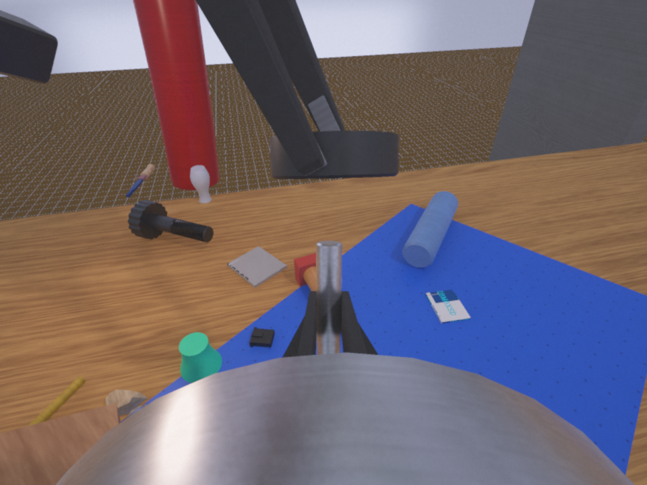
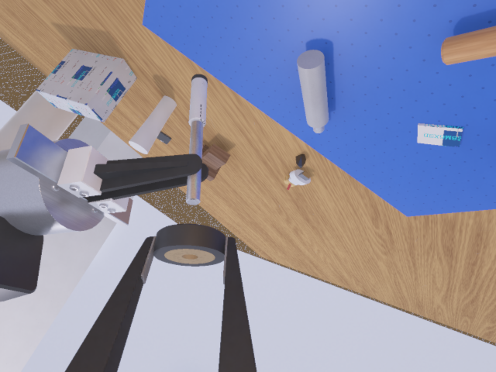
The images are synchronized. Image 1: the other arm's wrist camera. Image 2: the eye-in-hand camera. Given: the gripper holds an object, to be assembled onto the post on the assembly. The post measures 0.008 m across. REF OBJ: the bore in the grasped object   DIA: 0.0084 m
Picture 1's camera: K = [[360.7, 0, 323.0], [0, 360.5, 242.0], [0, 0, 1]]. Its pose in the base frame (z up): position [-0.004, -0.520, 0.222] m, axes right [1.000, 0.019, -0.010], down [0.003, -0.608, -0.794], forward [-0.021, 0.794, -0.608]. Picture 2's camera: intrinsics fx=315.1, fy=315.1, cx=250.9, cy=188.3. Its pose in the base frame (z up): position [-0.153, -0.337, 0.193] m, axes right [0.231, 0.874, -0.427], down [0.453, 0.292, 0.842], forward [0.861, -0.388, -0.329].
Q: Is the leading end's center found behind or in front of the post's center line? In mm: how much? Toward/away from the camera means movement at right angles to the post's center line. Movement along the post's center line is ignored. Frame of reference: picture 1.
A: In front, 0.3 mm
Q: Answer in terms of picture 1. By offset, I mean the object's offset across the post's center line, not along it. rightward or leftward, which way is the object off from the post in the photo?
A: rightward
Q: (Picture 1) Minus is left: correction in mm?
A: -1.6 mm
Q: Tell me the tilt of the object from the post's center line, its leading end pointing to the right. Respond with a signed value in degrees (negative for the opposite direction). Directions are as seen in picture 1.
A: 1.3
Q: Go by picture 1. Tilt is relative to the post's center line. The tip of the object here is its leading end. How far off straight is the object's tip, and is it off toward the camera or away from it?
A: 1.9°, away from the camera
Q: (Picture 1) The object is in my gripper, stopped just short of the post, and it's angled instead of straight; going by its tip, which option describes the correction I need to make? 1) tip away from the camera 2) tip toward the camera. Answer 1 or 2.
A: 2
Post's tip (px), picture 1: [329, 242]
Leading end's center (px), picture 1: [334, 177]
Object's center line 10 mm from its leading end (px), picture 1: [333, 142]
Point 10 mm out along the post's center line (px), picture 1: [329, 209]
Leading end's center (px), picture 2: [191, 236]
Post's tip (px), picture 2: [193, 202]
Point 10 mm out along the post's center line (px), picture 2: [192, 218]
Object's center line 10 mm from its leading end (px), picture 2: [190, 254]
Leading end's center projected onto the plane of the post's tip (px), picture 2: [193, 203]
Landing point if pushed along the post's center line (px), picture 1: [334, 242]
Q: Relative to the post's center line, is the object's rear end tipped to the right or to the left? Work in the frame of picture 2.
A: Left
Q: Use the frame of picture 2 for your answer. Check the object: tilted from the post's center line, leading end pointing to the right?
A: Yes
